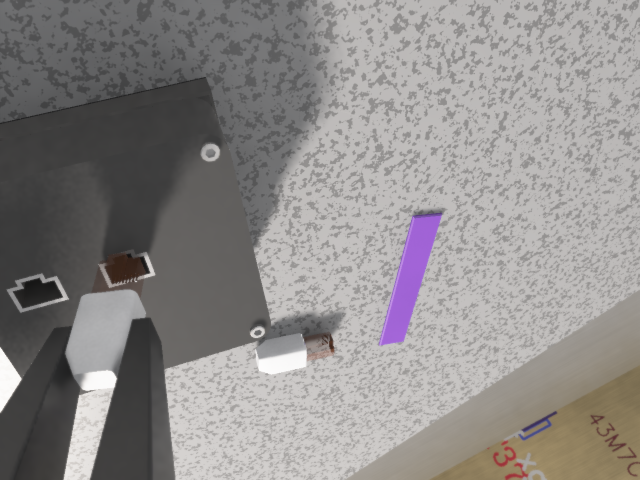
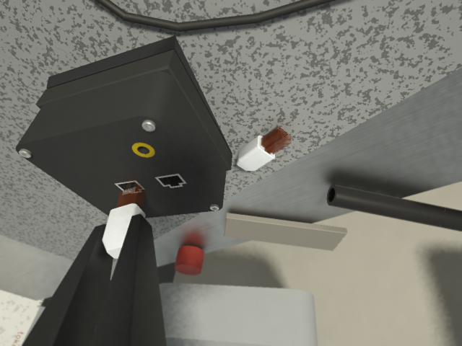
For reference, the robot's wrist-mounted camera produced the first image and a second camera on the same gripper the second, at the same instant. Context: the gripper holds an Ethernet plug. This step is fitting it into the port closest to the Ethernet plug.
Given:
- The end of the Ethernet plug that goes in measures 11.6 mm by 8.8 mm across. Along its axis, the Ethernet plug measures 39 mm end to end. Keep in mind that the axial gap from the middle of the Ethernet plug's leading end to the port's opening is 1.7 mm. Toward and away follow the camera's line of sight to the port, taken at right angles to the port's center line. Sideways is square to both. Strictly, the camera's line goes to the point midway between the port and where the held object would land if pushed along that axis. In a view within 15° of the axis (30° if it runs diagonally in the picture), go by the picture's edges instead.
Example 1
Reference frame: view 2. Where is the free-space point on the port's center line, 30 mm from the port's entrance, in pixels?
(113, 236)
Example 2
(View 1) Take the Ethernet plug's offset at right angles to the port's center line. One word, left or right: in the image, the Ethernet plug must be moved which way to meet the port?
right
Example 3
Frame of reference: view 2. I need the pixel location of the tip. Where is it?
(132, 191)
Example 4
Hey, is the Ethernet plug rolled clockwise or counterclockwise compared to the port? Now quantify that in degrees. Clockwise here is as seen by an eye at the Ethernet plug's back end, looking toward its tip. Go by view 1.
clockwise, 1.6°
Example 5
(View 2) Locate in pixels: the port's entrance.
(129, 186)
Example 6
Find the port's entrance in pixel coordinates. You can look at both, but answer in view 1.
(127, 269)
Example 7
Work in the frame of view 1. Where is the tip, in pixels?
(123, 265)
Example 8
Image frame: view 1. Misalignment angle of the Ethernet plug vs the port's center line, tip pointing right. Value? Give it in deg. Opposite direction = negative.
9.5
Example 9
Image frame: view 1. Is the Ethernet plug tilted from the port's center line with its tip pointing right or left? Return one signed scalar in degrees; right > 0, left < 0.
9.5
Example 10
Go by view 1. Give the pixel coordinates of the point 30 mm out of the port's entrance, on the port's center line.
(129, 337)
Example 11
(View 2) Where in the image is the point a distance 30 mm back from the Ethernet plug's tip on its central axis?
(123, 236)
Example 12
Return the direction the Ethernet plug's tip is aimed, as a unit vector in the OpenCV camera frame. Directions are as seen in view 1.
[-0.08, -0.68, 0.73]
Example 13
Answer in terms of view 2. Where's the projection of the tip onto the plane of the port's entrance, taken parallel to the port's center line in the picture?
(133, 189)
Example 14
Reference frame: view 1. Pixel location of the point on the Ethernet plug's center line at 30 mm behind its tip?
(104, 349)
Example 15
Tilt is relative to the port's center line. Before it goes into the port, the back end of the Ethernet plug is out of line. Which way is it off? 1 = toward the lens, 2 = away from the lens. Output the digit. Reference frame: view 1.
2
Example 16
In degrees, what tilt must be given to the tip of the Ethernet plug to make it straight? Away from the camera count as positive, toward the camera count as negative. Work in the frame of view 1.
+11.1°
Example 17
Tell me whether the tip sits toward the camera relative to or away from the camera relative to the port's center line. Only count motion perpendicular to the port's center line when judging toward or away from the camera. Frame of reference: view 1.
toward
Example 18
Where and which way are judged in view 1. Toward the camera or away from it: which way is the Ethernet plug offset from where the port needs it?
Toward
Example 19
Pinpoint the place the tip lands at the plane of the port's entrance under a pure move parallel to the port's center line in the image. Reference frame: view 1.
(123, 262)
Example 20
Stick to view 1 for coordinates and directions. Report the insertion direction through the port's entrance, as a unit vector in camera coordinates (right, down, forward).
[-0.28, -0.54, 0.80]
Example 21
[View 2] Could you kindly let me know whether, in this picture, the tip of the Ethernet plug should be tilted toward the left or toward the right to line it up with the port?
The tip should be tilted toward the right.
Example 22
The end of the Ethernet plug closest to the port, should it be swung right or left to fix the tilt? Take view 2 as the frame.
It should be swung right.
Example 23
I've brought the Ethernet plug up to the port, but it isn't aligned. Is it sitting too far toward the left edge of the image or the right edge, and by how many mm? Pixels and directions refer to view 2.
The right edge, 2 mm
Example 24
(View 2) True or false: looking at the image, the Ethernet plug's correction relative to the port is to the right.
False
